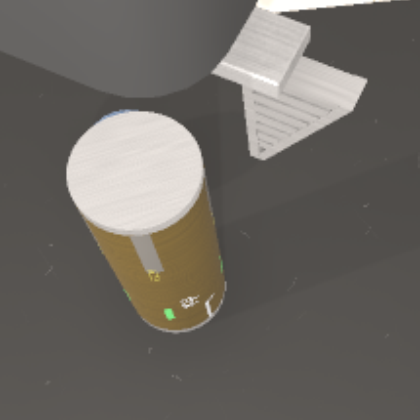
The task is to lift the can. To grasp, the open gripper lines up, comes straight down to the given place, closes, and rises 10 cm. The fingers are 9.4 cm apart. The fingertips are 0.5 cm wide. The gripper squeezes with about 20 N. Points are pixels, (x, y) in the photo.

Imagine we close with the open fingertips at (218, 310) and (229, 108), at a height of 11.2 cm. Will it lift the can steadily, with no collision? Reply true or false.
false
